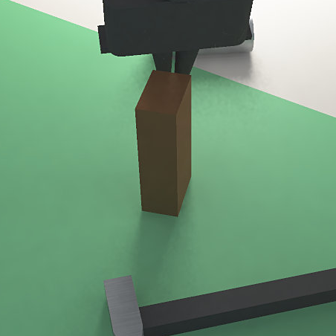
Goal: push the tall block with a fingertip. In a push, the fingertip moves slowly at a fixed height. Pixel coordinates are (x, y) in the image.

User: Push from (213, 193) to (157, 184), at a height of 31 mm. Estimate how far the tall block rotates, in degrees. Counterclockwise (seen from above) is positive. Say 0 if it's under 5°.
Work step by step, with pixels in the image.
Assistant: In the image, it goes mostly left.
The center of mass is at (165, 145). Projected to the push's height, it's at (166, 167).
The push's line passes below the center of mass.
Pushing left, below the center of mass, turns it clockwise.
Answer: -36
